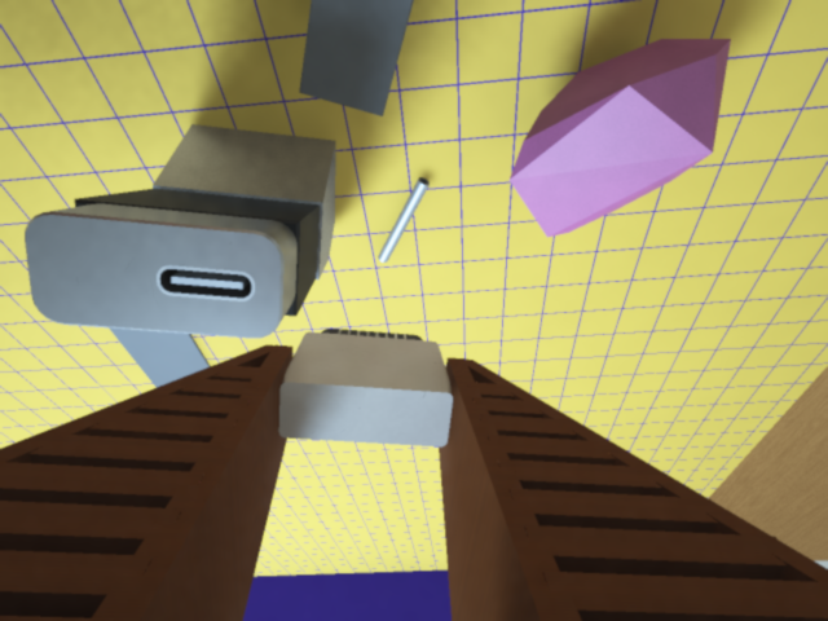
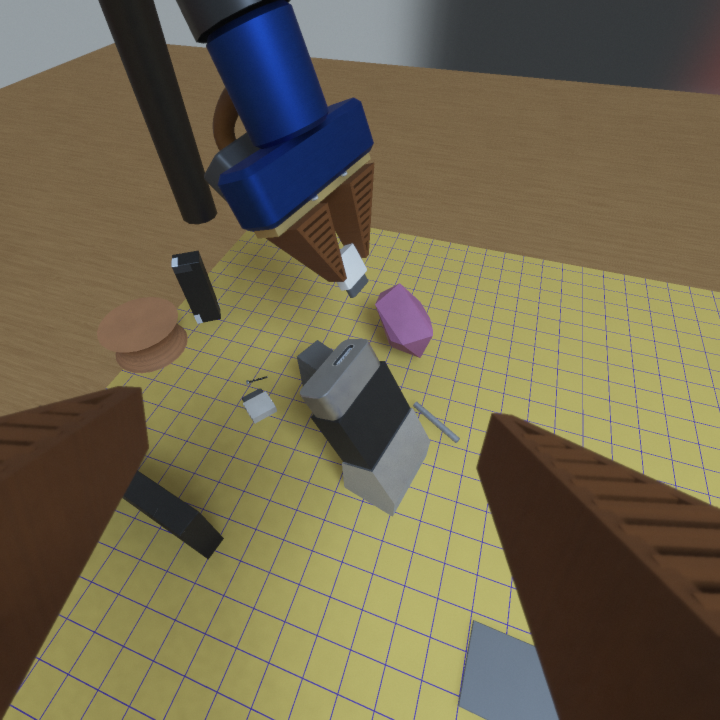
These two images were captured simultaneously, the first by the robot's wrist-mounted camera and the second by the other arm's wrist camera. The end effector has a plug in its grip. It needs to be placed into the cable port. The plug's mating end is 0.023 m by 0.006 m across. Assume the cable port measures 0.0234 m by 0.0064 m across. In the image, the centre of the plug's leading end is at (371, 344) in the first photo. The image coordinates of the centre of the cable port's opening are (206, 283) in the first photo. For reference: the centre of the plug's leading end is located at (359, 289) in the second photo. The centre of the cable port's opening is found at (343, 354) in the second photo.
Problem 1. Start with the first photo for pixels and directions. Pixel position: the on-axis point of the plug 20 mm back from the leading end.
(368, 382)
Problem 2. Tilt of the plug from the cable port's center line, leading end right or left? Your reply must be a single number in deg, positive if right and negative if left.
1
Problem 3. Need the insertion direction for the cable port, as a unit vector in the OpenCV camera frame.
[-0.07, -0.29, 0.96]
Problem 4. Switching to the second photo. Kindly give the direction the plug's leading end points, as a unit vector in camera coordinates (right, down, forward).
[0.47, 0.73, 0.49]
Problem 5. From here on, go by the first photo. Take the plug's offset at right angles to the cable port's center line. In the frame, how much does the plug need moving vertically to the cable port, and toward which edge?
7.0 mm, toward the top edge
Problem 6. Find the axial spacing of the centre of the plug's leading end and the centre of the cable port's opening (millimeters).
28.9 mm
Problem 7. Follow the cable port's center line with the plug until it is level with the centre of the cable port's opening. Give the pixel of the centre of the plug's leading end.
(373, 305)
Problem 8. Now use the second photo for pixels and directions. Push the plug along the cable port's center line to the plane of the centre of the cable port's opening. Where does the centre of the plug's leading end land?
(375, 319)
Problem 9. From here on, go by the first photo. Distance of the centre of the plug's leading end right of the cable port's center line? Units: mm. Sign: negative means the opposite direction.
43.8
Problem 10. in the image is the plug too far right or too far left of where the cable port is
too far right
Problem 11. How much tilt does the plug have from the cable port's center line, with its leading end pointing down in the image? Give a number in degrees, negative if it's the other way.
1
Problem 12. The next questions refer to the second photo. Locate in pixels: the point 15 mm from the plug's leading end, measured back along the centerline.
(350, 273)
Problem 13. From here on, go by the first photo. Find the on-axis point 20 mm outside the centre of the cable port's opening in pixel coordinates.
(176, 305)
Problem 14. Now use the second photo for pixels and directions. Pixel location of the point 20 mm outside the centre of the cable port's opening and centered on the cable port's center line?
(330, 334)
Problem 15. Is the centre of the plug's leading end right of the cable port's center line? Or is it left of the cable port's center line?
right
